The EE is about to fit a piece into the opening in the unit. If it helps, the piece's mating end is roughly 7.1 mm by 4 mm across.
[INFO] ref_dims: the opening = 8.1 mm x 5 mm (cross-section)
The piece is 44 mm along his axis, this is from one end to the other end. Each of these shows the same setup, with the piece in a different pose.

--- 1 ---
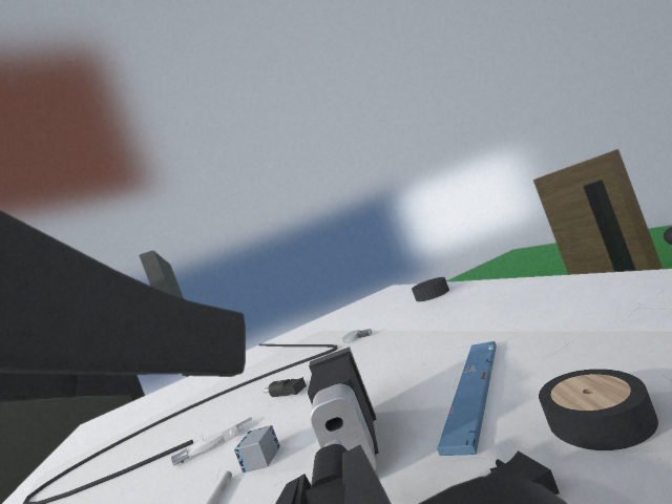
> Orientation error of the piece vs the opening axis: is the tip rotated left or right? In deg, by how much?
0.0 degrees
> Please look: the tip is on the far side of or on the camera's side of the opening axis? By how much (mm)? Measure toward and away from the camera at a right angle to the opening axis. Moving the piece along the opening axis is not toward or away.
camera's side, 0.3 mm

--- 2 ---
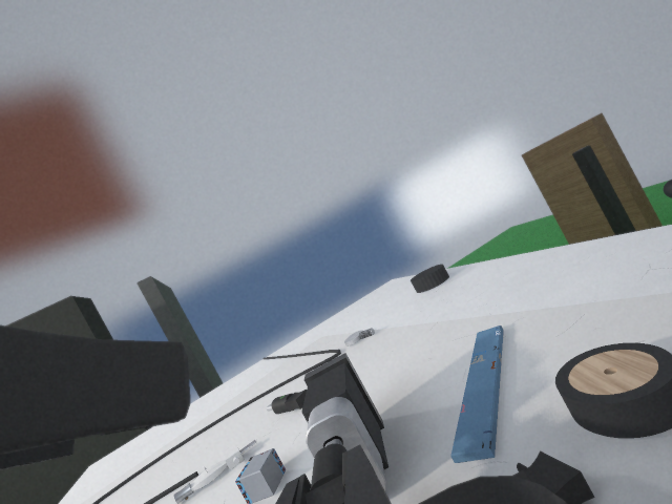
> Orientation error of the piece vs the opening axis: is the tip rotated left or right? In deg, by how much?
right, 0.2 degrees
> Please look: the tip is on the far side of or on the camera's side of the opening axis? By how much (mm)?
far side, 0.2 mm

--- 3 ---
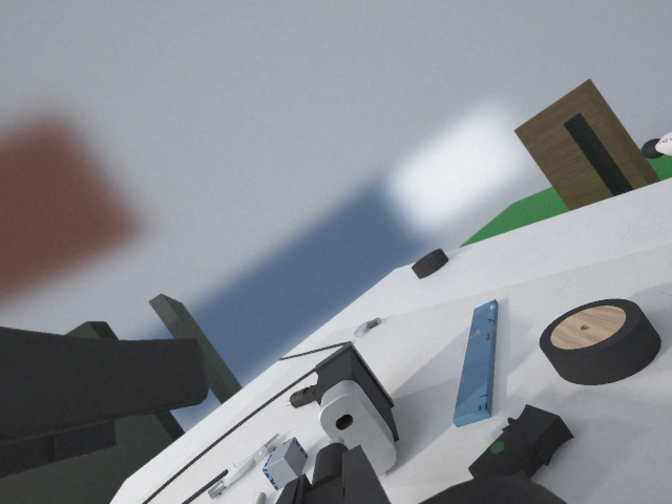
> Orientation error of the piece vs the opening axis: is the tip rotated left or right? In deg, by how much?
right, 1.5 degrees
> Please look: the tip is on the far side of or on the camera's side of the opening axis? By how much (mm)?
far side, 1.2 mm
